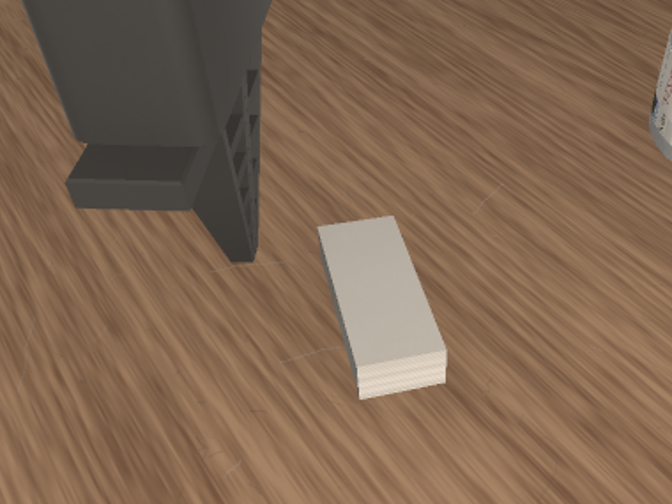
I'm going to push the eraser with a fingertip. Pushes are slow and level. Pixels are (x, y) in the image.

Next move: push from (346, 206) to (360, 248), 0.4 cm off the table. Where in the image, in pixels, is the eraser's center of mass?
(377, 300)

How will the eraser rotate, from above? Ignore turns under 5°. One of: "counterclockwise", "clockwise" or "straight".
straight
